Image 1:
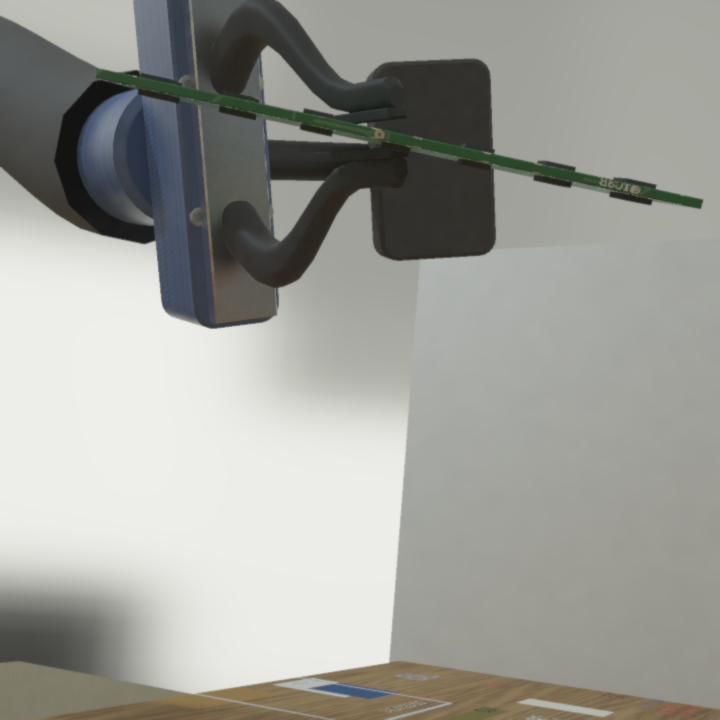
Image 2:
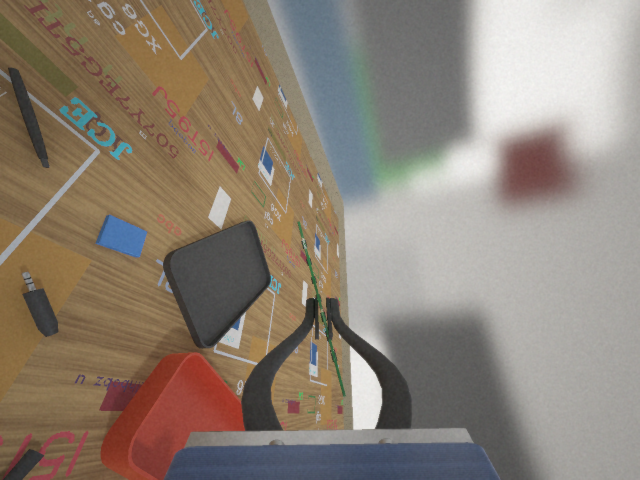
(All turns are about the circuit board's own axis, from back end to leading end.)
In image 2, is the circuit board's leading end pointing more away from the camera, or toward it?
away
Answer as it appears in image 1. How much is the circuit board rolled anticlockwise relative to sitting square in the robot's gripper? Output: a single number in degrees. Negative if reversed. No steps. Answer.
-15
